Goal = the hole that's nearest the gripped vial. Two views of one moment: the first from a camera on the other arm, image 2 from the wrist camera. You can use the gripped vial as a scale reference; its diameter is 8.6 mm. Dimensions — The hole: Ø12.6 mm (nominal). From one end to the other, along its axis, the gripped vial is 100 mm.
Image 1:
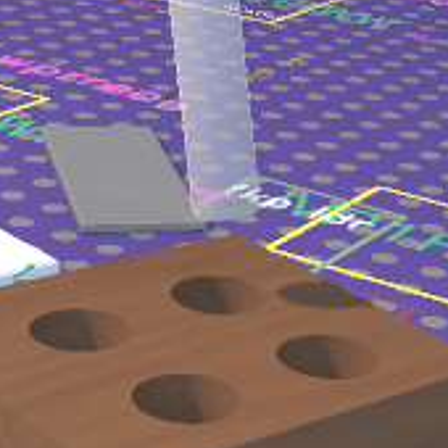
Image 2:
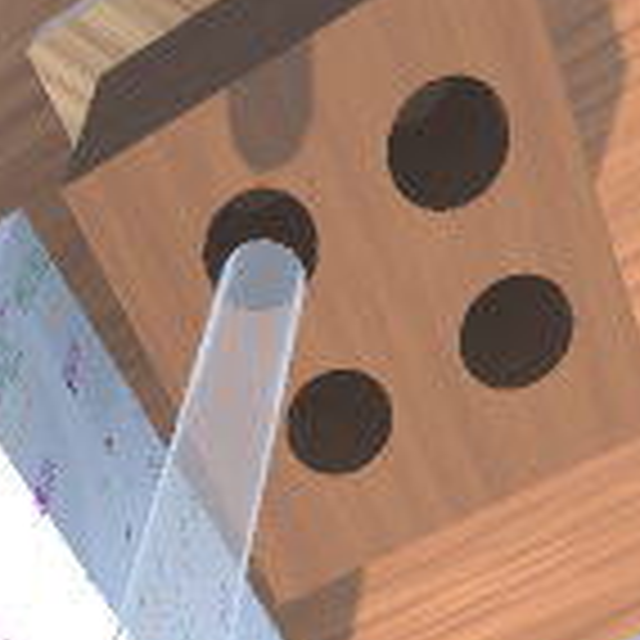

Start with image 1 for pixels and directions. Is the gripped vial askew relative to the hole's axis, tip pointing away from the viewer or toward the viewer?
Toward

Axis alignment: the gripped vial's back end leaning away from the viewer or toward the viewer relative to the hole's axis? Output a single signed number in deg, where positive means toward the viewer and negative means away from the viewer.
-6

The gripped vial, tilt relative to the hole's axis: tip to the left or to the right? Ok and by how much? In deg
10° right

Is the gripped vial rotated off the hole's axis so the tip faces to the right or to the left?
Right

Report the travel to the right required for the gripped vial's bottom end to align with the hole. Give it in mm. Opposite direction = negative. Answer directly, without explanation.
0

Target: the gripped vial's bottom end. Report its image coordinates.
(226, 212)

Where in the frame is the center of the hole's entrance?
(219, 295)

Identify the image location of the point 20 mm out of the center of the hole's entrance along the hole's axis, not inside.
(229, 148)

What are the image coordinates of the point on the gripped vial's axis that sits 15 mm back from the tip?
(214, 97)

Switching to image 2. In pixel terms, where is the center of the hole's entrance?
(260, 251)

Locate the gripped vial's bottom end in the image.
(264, 278)

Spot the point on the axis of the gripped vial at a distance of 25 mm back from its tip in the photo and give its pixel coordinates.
(233, 399)

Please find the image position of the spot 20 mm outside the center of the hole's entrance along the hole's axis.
(267, 306)

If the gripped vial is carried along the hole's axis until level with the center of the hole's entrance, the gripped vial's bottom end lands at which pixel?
(260, 248)

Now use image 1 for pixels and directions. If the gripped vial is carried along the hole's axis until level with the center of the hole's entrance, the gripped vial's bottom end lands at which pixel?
(220, 294)

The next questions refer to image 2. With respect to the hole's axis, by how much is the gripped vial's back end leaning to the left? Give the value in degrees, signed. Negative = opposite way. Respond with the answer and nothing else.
8

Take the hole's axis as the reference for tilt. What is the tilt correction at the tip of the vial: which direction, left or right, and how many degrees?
Left, 8°
